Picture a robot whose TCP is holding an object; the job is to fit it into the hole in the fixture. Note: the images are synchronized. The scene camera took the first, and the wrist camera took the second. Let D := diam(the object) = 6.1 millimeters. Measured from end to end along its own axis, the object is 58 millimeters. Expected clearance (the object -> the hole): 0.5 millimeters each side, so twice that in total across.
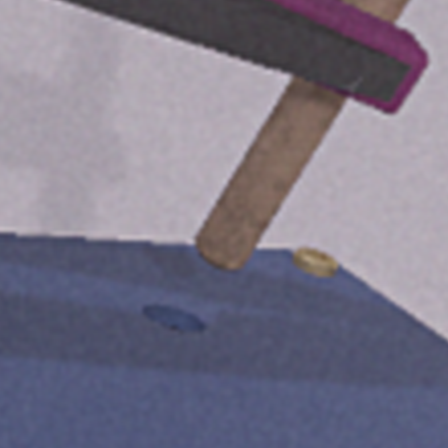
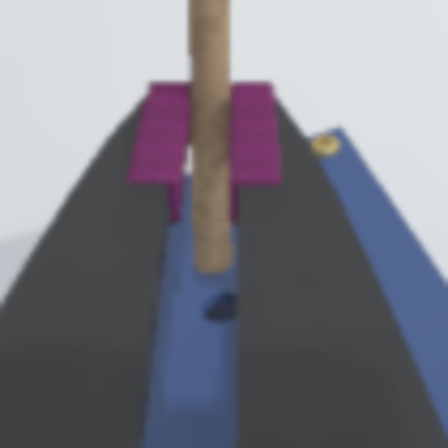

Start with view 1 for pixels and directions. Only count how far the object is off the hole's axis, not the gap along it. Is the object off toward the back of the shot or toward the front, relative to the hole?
Toward the back
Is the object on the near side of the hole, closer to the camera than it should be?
No
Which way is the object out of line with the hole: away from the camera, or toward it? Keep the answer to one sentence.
It is out of line away from the camera.
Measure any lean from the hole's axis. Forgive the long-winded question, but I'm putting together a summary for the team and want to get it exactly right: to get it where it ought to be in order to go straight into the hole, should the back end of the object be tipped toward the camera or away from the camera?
Away
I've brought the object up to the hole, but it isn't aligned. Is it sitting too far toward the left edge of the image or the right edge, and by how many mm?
The right edge, 2 mm
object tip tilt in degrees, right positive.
-13
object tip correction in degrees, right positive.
13
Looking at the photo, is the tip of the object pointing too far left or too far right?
It's pointing too far left.
